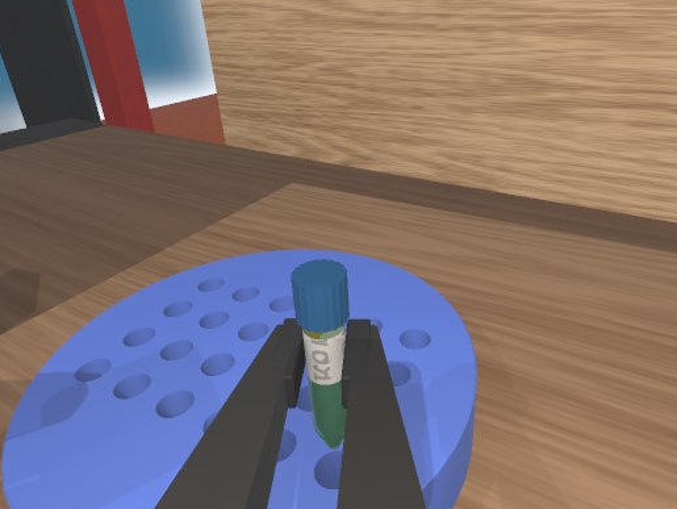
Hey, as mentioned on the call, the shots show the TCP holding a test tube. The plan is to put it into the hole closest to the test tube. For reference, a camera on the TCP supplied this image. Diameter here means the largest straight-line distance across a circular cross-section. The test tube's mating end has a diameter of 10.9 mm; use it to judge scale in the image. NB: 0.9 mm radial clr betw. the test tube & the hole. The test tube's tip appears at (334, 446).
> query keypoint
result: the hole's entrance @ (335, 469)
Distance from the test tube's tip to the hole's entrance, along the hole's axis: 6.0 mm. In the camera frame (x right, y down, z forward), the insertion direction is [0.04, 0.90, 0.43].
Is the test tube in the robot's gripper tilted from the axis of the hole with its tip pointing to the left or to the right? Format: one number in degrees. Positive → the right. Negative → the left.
-0.9
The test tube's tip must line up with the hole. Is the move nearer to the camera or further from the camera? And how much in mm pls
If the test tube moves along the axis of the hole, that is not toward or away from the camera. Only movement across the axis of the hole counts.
nearer, 3.2 mm
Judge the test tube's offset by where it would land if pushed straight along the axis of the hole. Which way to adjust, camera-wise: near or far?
Near.
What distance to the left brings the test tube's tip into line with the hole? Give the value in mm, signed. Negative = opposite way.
0.4
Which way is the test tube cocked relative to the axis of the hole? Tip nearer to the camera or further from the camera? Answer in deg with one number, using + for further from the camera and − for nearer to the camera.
0.8
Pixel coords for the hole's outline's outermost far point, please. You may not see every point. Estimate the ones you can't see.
(333, 451)
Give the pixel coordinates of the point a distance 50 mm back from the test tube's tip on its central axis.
(322, 307)
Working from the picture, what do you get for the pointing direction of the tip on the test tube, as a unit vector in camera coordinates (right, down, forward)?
[0.02, 0.90, 0.44]
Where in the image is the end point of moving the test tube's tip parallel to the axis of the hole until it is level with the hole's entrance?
(335, 460)
